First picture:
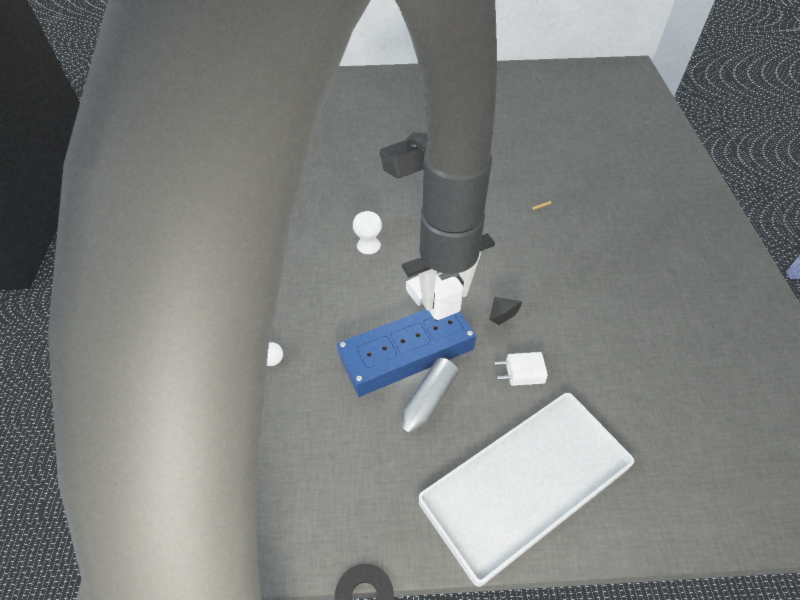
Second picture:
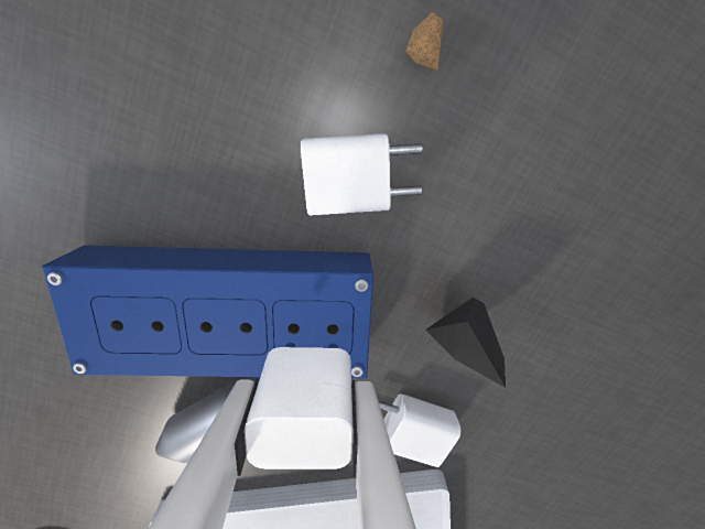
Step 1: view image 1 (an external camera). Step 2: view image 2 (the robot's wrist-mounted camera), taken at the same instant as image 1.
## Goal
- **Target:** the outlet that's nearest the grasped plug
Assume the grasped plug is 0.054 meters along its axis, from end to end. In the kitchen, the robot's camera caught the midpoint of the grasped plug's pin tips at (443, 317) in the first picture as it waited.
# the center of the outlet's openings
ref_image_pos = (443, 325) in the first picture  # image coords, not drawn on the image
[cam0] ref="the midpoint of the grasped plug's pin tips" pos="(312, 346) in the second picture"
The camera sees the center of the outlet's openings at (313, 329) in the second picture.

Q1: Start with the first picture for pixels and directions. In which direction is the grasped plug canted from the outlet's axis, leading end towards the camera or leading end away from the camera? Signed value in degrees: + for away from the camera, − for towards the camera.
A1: 0.0
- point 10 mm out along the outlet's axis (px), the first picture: (443, 320)
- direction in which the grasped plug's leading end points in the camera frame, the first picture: [0.01, 0.61, 0.79]
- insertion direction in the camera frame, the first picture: [0.01, 0.61, 0.79]
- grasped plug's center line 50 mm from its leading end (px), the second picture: (300, 434)
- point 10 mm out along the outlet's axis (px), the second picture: (311, 340)
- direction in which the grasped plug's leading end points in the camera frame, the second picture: [-0.03, -0.36, 0.93]
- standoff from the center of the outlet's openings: 14.8 mm
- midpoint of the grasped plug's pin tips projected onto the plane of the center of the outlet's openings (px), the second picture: (314, 328)
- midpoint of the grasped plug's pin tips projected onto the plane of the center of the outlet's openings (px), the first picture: (443, 324)
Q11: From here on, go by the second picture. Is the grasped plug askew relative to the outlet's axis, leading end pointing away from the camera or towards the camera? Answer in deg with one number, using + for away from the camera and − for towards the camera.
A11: 0.0
